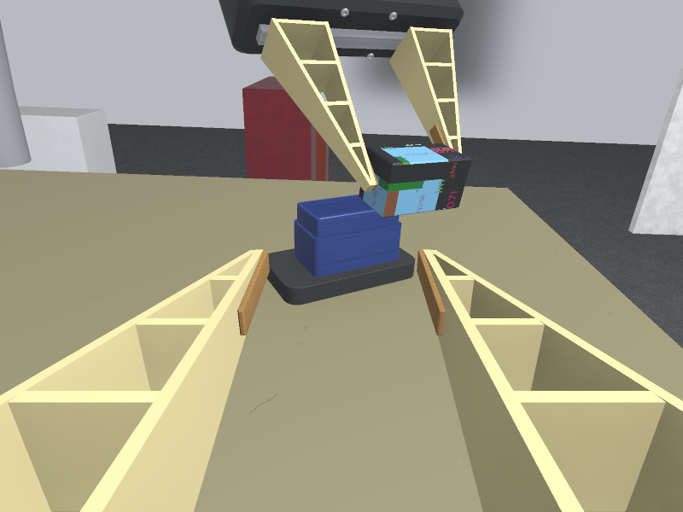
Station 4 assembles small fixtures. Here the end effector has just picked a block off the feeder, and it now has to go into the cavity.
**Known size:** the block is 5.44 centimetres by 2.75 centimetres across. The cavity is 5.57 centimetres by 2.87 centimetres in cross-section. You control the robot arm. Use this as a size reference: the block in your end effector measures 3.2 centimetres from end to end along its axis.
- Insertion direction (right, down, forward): [-0.04, 0.90, 0.43]
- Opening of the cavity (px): (348, 204)

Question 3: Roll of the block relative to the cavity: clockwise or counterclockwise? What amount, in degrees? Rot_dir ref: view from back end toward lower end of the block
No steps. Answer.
0°
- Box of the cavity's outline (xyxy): [298, 192, 398, 218]
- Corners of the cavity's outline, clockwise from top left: (298, 202), (374, 192), (398, 205), (318, 218)
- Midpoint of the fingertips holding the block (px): (416, 182)
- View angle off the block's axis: 67°

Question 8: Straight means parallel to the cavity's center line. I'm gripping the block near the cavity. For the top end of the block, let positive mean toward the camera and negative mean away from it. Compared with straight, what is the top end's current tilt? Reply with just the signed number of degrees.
5
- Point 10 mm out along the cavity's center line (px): (349, 188)

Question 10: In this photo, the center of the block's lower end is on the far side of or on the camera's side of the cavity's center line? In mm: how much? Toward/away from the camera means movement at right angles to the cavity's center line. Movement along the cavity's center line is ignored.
9 mm to the camera's side

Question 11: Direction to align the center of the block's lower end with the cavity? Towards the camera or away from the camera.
Away

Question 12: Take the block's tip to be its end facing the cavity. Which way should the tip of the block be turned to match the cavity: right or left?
Right

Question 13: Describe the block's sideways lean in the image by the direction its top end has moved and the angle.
Right, 5°
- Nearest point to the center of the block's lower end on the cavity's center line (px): (349, 194)
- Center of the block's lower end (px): (409, 203)
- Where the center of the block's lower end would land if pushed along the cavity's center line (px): (408, 212)
